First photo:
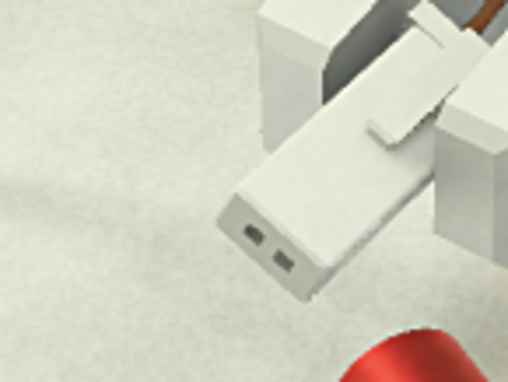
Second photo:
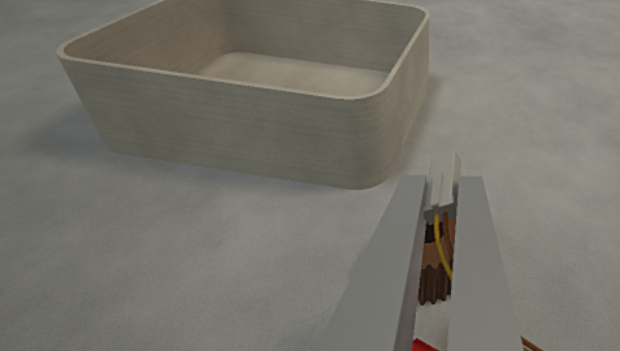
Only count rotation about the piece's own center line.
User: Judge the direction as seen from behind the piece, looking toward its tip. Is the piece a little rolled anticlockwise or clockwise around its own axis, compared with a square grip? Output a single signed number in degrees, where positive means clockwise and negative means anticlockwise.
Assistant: -25.1

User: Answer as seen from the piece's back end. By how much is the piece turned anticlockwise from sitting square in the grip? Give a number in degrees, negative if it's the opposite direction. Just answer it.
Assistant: 25.1

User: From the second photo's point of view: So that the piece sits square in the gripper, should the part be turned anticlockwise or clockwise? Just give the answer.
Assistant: clockwise

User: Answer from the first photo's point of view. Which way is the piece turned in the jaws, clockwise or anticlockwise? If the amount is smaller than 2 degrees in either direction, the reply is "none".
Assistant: clockwise

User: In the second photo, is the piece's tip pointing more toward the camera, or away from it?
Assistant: away
